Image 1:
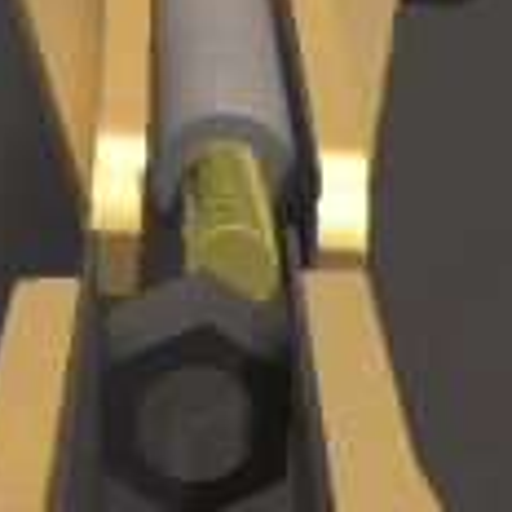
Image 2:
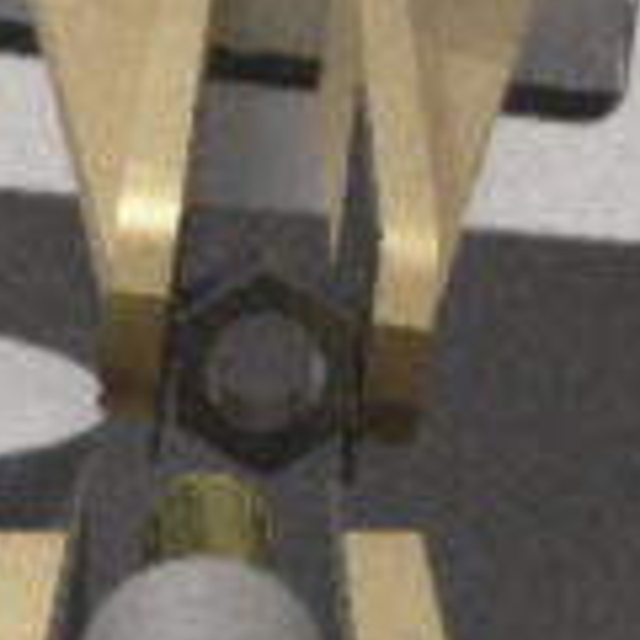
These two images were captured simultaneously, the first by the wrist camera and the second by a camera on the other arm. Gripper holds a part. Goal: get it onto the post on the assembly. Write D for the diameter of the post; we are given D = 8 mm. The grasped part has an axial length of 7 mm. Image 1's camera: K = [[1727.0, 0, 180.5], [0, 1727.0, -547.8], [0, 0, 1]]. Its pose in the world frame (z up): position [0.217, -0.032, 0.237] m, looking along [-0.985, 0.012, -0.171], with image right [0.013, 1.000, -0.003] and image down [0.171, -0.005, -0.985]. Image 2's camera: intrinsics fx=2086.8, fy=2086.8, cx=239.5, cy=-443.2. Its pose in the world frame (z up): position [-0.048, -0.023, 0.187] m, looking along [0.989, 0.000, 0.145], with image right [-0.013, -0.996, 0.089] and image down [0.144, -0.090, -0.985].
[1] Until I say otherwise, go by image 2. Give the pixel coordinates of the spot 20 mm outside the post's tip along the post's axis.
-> (212, 402)
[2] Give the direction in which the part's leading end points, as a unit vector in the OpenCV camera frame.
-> [0.00, -0.07, -1.00]
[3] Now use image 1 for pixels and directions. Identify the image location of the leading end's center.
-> (194, 361)
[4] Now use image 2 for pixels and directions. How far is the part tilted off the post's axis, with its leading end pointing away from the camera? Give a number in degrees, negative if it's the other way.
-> -4
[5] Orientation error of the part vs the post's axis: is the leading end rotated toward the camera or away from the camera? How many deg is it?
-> Toward, 4°
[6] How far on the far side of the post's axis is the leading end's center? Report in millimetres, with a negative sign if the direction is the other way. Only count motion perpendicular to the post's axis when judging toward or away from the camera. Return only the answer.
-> -2.7
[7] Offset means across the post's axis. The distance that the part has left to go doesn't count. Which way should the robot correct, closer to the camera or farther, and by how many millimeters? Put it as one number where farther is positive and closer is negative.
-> +2.7 mm
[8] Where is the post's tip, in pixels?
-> (208, 534)
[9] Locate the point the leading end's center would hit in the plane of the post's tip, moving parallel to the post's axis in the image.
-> (267, 490)
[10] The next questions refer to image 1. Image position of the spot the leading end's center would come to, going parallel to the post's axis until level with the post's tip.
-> (190, 237)
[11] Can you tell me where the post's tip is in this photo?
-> (231, 272)
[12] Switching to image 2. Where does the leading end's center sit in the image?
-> (264, 373)
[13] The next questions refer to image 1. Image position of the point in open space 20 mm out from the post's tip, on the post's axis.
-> (243, 414)
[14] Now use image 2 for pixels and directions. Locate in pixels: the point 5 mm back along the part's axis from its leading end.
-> (263, 351)
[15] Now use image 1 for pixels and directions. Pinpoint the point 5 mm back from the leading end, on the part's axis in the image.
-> (196, 406)
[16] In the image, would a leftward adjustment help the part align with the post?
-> No
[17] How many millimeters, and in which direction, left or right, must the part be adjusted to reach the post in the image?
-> 3.2 mm, right
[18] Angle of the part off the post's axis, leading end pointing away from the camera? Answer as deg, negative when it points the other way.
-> -4
